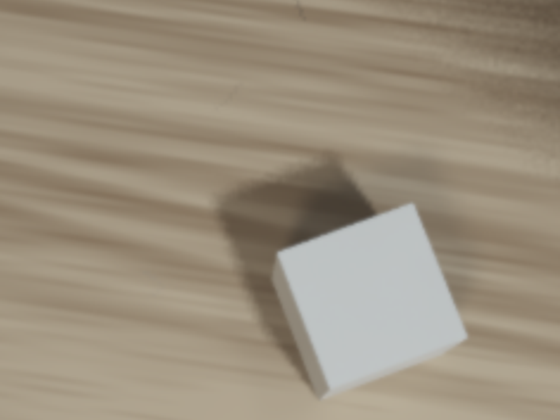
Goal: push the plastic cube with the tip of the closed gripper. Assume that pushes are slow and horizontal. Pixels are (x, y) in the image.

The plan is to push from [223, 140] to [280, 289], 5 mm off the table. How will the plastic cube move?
It slides, and turns counterclockwise by about 45° (seen from above).
